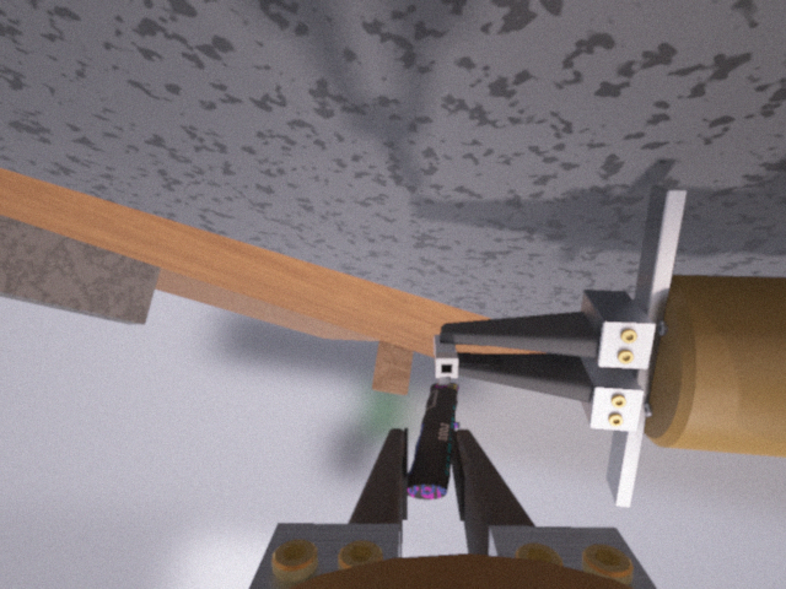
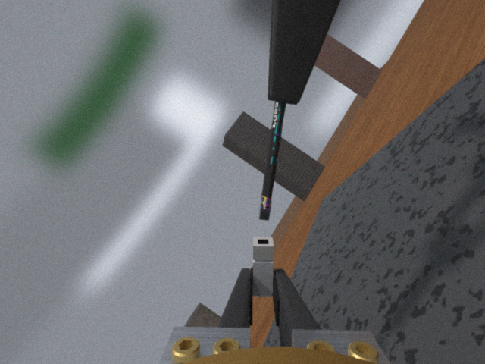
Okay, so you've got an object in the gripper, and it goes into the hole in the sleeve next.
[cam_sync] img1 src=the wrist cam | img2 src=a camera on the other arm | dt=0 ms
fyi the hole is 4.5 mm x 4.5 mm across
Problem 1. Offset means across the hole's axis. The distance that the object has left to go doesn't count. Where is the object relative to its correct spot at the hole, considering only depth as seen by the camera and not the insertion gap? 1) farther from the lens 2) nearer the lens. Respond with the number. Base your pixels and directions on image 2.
1
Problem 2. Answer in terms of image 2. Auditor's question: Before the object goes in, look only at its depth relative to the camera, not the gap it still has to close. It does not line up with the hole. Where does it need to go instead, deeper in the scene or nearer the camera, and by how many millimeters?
Nearer the camera, 1.0 mm
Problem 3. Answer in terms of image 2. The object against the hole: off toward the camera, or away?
away
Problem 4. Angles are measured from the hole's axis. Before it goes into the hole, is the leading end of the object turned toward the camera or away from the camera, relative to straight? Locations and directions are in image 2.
toward
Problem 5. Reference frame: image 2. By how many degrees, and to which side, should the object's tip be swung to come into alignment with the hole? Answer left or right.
8 degrees, right
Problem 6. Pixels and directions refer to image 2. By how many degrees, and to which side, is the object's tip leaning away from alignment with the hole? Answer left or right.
8 degrees, left
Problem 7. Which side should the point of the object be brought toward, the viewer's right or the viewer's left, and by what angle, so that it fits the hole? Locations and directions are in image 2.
The viewer's right, 8°
